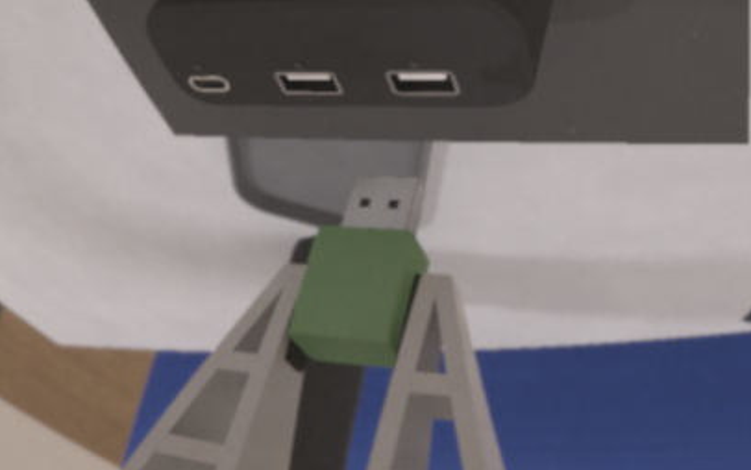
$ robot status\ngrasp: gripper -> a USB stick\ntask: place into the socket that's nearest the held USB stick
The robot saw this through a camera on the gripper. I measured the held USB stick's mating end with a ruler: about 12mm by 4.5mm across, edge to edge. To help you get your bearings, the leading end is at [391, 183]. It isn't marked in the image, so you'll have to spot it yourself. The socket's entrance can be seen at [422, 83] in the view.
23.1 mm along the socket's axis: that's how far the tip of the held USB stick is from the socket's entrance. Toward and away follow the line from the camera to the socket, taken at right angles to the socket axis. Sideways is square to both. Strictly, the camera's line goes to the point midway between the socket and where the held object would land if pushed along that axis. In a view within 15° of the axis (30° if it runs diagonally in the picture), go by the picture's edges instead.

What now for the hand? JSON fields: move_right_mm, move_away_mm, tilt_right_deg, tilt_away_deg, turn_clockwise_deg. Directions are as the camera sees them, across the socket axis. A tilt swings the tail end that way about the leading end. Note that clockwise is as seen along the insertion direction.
{"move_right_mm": 0.0, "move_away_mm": 0.0, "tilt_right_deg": 0, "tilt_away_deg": 0, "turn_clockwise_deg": 0}

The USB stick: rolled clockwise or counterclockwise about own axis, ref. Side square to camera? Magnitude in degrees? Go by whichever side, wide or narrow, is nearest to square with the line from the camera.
Counterclockwise, 28°
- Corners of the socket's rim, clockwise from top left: [388, 74], [450, 73], [456, 91], [396, 91]
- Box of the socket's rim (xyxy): [388, 73, 456, 91]
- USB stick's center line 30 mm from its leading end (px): [349, 341]
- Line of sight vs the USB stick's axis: 58°
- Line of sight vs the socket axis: 51°
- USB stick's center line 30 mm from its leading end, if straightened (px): [349, 341]
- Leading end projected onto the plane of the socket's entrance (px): [422, 83]
